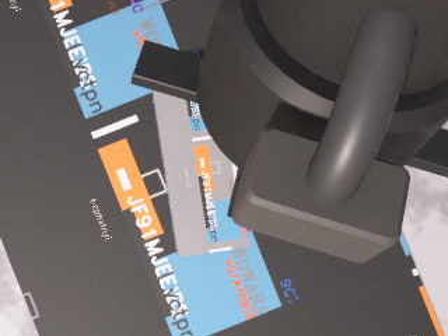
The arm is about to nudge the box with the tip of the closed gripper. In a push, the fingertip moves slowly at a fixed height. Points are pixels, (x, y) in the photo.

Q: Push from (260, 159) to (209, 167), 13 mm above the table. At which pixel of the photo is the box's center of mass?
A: (198, 168)

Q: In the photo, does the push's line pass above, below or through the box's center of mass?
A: Through it

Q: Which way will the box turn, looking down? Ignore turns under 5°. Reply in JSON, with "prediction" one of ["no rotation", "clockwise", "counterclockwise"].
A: {"prediction": "no rotation"}
